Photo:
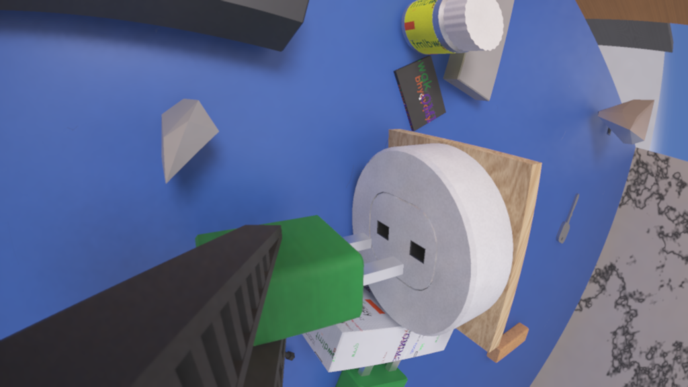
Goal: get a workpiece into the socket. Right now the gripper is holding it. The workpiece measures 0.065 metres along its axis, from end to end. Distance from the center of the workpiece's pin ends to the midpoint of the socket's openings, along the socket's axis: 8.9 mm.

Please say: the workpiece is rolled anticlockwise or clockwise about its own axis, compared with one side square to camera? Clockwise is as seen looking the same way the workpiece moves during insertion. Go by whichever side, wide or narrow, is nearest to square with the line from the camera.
clockwise
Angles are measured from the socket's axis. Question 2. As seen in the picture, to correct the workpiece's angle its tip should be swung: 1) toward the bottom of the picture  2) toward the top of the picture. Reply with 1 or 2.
2
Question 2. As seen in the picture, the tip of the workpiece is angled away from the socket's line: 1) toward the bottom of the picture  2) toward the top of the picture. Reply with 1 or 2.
1
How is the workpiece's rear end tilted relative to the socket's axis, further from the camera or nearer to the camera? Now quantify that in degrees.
further, 2.6°
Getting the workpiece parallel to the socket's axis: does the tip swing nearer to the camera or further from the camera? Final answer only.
further
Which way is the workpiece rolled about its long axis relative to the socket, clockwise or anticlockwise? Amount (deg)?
0.0°
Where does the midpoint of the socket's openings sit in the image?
[399, 240]
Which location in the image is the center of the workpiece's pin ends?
[382, 251]
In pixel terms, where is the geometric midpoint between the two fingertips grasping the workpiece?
[267, 270]
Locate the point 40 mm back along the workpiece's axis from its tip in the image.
[278, 275]
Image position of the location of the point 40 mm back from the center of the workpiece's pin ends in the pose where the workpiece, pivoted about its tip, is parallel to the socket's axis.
[280, 279]
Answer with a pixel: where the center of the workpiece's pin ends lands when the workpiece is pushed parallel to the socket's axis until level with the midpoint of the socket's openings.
[401, 246]
